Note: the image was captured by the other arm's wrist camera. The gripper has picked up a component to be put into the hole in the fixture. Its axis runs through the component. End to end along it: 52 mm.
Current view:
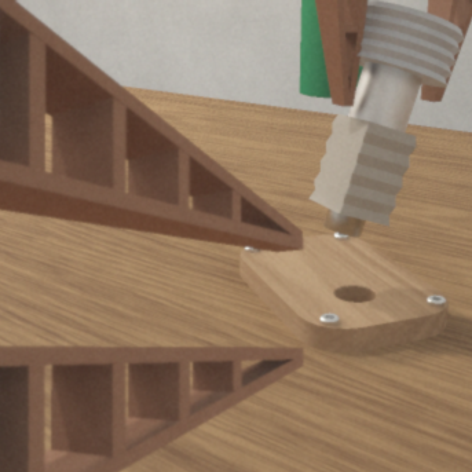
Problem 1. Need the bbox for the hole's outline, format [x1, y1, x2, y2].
[334, 285, 376, 302]
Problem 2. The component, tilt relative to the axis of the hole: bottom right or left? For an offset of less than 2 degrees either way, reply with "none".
left
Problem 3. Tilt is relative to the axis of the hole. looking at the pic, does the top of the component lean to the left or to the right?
right
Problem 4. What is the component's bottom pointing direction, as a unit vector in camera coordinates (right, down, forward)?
[-0.28, 0.92, 0.27]
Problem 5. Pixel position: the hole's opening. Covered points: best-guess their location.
(355, 293)
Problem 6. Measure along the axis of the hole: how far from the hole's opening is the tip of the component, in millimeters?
17.3 mm
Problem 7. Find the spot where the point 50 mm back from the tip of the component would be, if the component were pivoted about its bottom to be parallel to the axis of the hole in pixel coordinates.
(351, 18)
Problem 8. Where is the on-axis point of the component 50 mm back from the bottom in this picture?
(407, 28)
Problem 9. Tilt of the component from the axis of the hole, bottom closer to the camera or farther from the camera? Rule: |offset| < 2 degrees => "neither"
closer
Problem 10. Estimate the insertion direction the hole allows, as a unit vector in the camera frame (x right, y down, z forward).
[0.00, 0.89, 0.45]
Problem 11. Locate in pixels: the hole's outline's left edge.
(334, 292)
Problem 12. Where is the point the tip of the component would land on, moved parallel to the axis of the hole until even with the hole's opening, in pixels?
(338, 294)
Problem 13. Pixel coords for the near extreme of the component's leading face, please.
(342, 234)
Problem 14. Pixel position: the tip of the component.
(341, 231)
